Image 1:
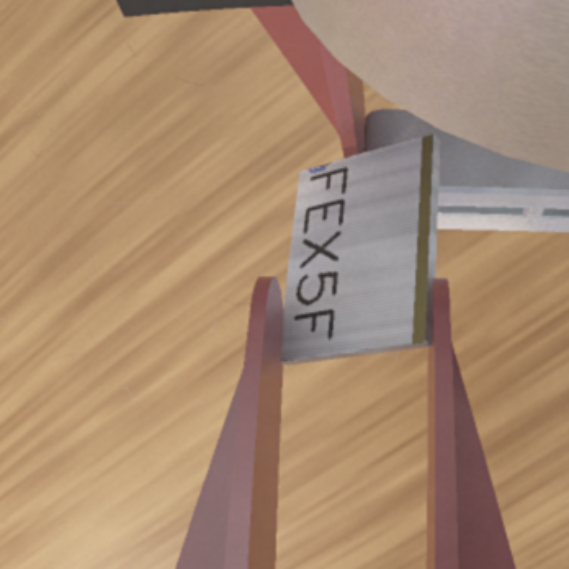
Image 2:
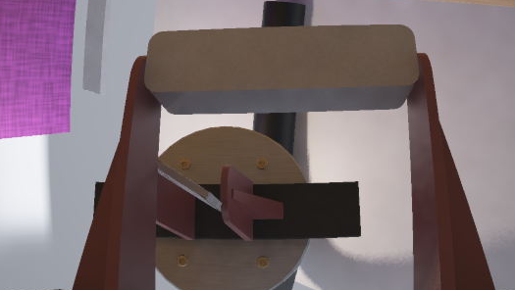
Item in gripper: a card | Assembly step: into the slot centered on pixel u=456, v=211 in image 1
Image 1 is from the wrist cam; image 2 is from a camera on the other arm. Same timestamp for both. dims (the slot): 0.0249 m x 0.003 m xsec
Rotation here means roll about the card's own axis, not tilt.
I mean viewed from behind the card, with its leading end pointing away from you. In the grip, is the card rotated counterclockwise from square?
Yes

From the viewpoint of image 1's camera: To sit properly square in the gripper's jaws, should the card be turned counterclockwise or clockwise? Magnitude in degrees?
30° clockwise

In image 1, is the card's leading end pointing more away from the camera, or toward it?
Away

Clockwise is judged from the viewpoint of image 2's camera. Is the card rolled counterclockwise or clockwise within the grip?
Clockwise

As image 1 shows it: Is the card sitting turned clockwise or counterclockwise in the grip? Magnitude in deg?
30° counterclockwise
